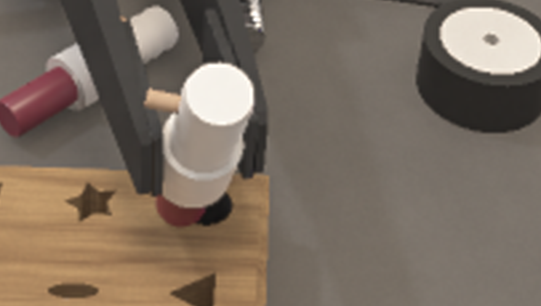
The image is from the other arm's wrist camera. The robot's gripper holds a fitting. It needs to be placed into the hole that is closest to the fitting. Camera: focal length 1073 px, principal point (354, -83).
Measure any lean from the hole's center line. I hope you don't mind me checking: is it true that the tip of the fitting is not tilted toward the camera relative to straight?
Yes
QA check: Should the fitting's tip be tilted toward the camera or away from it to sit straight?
The tip should be tilted 20° toward the camera.
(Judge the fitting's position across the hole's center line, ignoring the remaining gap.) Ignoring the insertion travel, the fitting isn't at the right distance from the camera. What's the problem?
It's too close to the camera.
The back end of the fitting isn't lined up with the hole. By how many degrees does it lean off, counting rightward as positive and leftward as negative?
+8°
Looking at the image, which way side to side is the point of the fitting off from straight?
Left
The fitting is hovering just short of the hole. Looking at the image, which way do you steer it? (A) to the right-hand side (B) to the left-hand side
A
